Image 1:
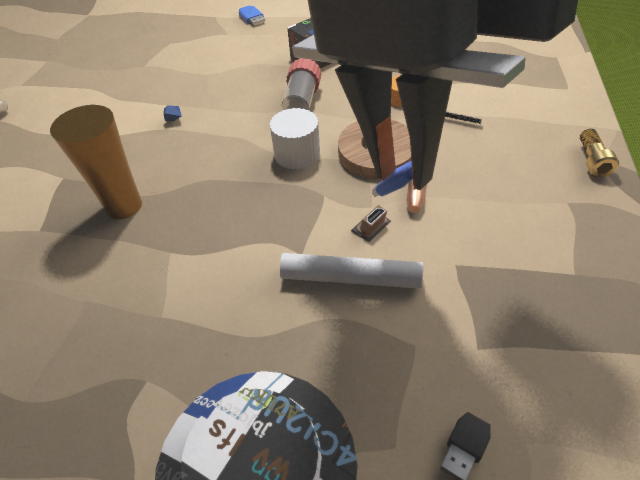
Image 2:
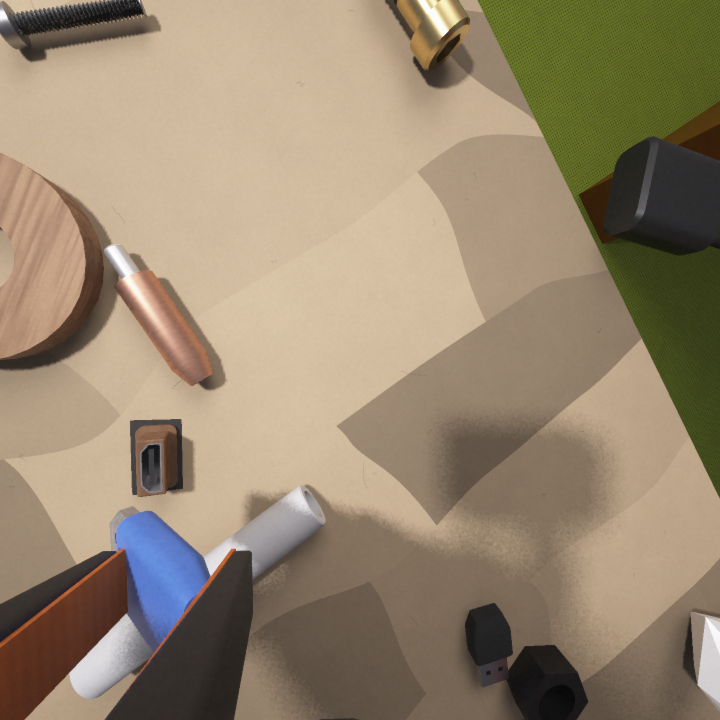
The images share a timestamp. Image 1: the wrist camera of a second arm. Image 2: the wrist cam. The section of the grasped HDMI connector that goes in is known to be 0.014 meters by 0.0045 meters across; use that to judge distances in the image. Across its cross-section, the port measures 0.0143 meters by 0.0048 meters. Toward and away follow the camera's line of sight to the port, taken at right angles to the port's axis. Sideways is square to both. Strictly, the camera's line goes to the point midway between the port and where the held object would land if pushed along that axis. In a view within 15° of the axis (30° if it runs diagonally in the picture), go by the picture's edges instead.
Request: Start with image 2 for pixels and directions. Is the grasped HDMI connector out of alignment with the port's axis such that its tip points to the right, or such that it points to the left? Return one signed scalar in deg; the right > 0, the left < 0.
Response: -27
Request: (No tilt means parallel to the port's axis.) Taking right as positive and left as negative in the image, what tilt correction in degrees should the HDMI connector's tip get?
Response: 27°
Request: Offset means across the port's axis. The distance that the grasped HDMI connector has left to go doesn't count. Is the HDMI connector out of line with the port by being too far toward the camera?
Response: No
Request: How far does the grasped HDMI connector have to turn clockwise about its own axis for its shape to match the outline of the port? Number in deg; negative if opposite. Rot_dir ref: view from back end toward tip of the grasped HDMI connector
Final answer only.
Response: 1
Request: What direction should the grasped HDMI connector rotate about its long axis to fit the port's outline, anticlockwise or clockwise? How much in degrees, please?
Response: clockwise, 1°
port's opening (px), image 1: (375, 215)
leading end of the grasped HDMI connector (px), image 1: (379, 187)
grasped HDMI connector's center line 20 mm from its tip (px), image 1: (398, 178)
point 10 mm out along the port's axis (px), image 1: (378, 205)
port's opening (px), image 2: (151, 468)
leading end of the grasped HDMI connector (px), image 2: (122, 539)
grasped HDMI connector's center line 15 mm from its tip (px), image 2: (149, 571)
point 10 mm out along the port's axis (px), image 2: (144, 480)
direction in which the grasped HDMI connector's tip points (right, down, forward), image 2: [-0.78, -0.10, 0.62]
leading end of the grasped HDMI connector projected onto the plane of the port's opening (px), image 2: (150, 483)
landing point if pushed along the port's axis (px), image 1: (370, 218)
